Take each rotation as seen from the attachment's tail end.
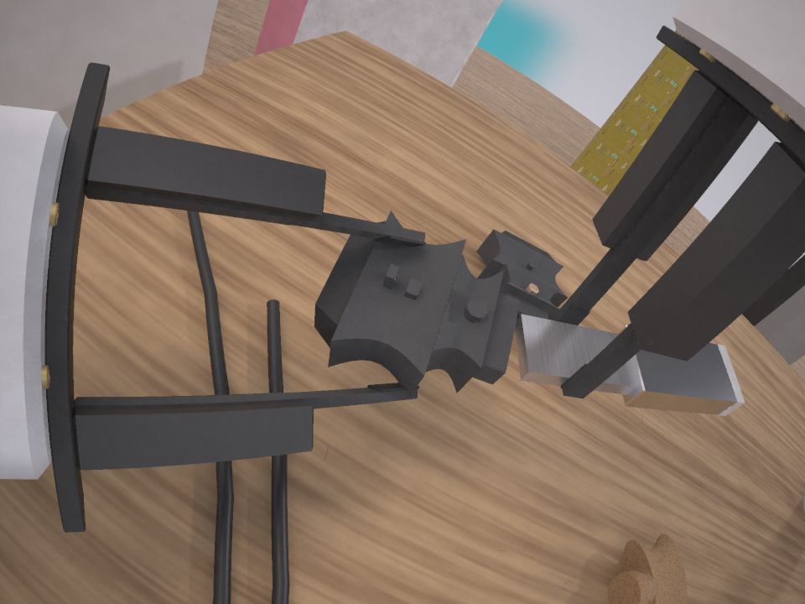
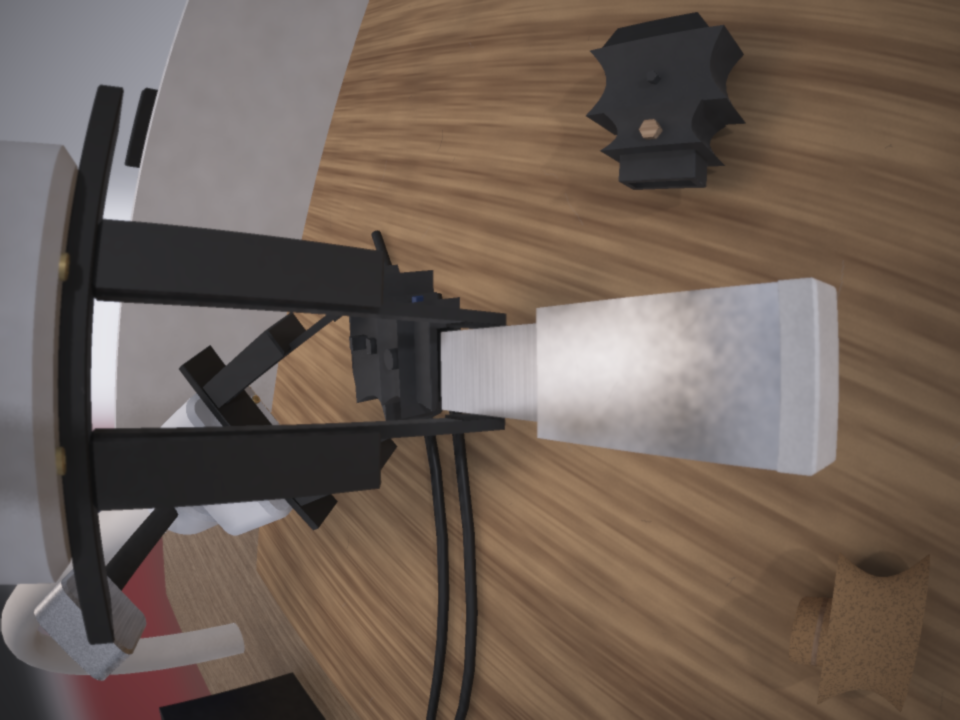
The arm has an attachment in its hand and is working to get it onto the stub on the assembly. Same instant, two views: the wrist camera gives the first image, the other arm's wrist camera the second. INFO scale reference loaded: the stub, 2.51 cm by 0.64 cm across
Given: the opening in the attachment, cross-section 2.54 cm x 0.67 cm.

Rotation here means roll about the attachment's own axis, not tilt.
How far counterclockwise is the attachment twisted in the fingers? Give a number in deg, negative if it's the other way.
+30
